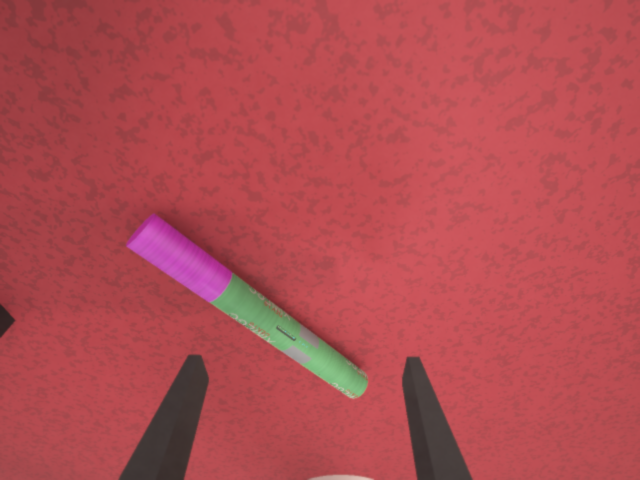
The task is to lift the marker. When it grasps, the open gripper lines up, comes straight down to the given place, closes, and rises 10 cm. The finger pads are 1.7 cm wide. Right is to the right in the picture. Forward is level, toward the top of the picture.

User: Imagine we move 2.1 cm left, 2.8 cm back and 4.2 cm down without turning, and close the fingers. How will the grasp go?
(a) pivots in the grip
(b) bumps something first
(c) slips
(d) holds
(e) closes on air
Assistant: d

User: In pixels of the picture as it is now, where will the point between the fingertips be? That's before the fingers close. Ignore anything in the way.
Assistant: (268, 324)

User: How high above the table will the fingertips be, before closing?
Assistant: 0.5 cm
